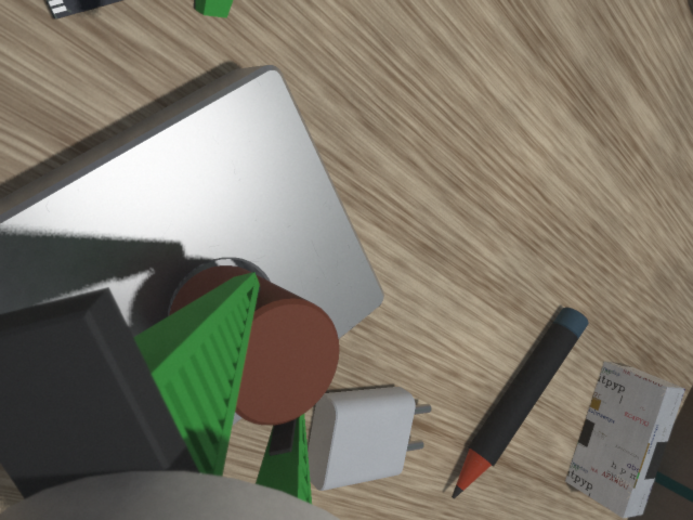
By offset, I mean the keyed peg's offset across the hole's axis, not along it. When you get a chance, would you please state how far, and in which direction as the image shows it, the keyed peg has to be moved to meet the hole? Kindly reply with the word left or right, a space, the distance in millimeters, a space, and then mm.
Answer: right 4.0 mm

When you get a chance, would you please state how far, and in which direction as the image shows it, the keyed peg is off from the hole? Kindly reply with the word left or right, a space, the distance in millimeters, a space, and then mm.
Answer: left 4.0 mm

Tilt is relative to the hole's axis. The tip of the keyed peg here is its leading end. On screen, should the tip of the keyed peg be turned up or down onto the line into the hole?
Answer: up

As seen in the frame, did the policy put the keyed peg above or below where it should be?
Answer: Above

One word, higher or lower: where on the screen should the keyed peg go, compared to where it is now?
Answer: lower

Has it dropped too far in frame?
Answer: No

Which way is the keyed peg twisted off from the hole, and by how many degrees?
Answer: Clockwise, 10.3°

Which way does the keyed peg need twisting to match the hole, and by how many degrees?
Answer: Counterclockwise, 10.3°

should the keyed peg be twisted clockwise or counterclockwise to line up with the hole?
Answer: counterclockwise
